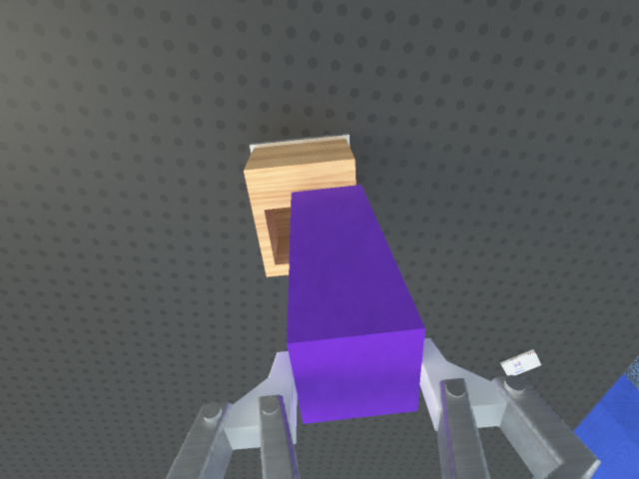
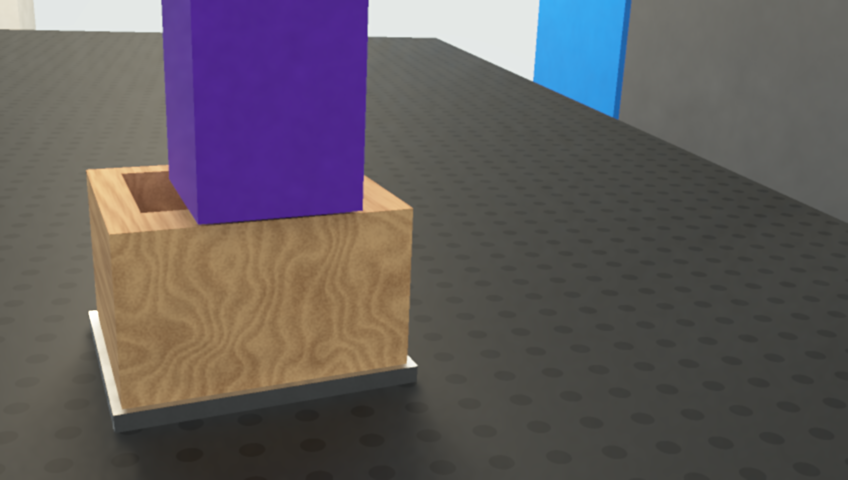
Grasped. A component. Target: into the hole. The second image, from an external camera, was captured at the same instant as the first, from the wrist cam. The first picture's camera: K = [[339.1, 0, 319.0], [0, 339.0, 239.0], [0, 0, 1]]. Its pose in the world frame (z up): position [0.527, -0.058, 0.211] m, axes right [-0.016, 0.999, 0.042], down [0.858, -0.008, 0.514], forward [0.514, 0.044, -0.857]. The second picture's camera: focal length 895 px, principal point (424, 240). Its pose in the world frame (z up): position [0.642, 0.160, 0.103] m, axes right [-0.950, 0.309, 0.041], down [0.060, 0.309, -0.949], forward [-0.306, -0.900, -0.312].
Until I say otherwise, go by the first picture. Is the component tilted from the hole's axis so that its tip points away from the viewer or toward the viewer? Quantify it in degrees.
0°

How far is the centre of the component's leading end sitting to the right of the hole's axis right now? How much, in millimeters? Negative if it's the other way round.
15.6

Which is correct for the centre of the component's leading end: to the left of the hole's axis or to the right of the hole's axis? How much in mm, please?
Right, 15.6 mm

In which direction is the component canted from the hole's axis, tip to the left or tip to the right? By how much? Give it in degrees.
Left, 1°

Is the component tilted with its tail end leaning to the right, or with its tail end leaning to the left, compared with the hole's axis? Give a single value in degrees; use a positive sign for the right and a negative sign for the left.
1

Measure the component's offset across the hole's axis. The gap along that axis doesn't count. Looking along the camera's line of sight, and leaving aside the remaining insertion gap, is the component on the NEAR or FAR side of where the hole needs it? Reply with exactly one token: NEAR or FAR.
NEAR

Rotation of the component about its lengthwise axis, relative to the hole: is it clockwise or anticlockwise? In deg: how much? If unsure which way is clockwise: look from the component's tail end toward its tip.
0°
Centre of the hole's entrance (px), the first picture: (301, 235)
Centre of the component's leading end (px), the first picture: (328, 219)
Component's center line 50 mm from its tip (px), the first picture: (338, 273)
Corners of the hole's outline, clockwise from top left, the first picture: (263, 209), (331, 202), (336, 259), (274, 265)
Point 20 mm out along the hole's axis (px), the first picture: (301, 255)
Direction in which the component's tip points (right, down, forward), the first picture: [-0.06, -0.51, 0.86]
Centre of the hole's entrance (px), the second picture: (208, 186)
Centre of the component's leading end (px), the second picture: (262, 194)
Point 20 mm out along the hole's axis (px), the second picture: (205, 105)
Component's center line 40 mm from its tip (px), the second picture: (260, 19)
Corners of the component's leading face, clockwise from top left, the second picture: (169, 178), (313, 169), (362, 210), (198, 224)
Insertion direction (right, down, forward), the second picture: [-0.04, 0.95, 0.31]
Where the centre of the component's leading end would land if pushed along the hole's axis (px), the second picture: (262, 200)
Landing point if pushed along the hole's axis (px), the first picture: (328, 218)

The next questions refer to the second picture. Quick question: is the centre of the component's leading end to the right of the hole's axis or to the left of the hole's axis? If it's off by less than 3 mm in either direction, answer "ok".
Right

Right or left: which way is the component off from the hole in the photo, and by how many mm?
Right, 12.6 mm

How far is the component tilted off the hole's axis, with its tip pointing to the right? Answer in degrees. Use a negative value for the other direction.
0

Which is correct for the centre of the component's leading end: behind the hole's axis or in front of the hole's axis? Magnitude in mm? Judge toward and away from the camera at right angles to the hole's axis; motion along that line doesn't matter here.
In front, 13.6 mm

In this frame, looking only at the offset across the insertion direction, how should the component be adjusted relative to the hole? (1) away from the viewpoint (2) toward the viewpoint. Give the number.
1
